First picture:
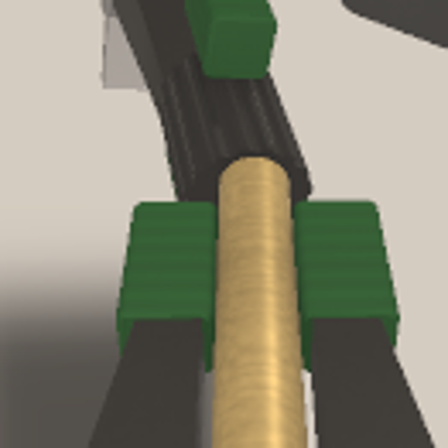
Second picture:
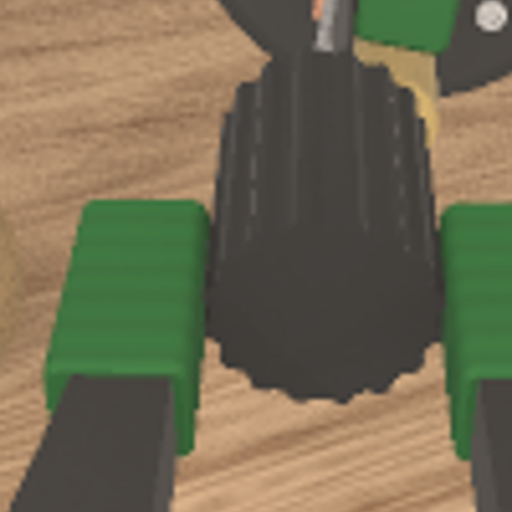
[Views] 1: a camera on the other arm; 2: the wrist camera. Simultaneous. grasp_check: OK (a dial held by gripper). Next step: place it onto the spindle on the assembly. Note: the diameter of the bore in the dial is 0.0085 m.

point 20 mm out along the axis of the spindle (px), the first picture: [252, 101]
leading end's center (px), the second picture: [323, 137]

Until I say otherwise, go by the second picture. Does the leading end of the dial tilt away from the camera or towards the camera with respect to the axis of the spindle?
towards

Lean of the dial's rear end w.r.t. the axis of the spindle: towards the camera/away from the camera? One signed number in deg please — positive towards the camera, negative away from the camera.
-11.7
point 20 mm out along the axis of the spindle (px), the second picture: [382, 220]
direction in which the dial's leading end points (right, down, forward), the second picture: [0.01, -0.59, 0.81]
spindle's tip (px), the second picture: [389, 123]

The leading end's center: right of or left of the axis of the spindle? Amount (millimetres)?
5.4 mm left

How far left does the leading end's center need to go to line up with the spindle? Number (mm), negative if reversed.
-5.4
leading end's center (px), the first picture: [247, 201]
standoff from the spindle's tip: 4.3 mm
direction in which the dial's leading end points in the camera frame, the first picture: [0.20, 0.69, -0.69]
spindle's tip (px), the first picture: [254, 186]
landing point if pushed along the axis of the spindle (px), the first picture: [248, 221]

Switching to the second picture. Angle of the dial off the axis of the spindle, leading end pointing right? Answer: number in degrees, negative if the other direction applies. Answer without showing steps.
-5.3

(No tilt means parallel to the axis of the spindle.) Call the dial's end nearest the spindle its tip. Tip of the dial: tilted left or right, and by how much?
Left by 5.3°
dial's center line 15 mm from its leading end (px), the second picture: [323, 249]
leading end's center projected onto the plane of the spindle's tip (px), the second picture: [327, 119]
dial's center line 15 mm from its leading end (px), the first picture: [225, 129]

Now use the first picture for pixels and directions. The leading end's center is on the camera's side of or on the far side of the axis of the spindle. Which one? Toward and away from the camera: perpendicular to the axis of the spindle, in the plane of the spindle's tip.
far side

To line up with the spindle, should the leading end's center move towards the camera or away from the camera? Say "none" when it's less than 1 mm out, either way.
towards
